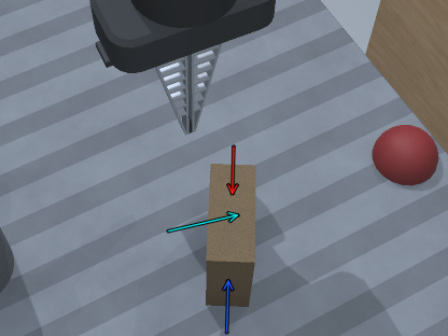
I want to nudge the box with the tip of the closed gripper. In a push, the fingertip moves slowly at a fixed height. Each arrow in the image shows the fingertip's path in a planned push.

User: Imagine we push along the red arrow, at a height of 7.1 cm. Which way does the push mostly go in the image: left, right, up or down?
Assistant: down

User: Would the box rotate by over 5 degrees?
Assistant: No.
